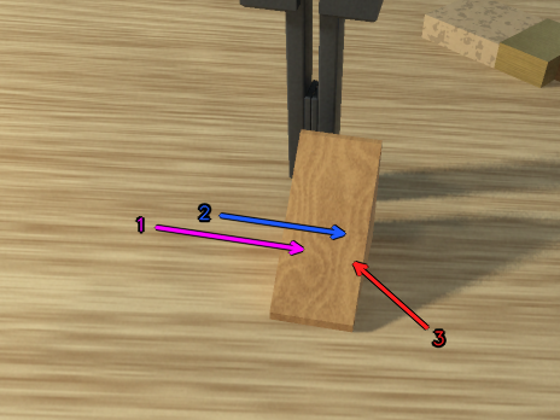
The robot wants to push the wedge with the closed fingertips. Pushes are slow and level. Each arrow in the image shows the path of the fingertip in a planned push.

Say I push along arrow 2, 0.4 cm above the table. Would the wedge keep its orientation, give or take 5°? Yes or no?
No
